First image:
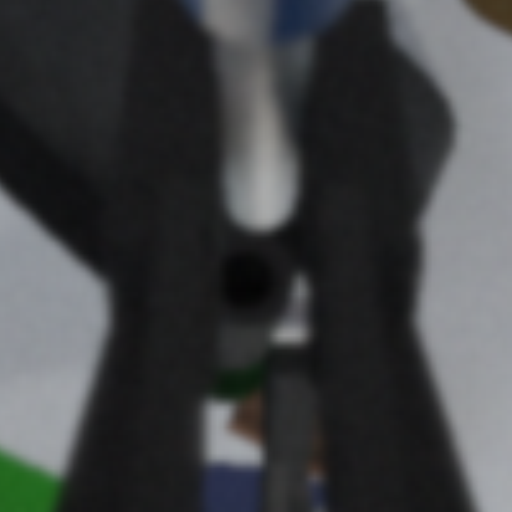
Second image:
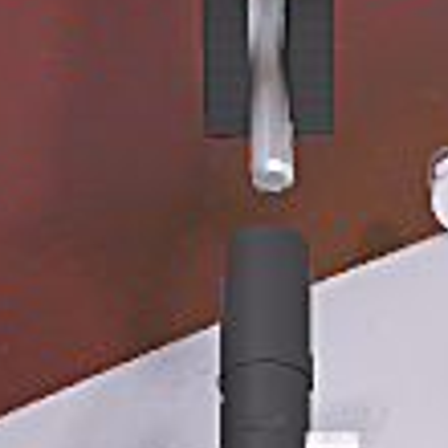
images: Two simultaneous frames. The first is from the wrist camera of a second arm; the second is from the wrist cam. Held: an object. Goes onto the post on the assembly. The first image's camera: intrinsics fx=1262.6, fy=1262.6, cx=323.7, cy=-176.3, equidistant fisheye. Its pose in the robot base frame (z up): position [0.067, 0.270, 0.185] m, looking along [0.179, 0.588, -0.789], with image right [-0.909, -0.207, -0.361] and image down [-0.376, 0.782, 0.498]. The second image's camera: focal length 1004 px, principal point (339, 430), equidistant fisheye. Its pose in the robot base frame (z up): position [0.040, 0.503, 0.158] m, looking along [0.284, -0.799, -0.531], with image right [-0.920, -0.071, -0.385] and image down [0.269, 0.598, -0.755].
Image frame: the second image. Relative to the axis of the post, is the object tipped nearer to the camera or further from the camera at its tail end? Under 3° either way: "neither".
neither

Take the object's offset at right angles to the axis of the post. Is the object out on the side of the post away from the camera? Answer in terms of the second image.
No

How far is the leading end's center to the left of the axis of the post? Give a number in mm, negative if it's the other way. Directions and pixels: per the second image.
1

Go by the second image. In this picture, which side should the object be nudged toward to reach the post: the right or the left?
It should be nudged toward the right.

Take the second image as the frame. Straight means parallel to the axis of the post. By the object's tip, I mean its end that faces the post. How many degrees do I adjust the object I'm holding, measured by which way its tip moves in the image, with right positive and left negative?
-3°

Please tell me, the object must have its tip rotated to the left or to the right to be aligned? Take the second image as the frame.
To the left.
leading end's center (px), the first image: (245, 280)
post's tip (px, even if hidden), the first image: (259, 200)
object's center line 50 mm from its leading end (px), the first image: (231, 340)
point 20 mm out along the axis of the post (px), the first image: (258, 246)
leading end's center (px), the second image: (267, 251)
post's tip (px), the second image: (273, 181)
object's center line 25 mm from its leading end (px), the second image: (265, 412)
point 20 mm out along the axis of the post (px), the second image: (279, 284)
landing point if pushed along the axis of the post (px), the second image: (262, 160)
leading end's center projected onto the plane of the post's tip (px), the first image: (244, 243)
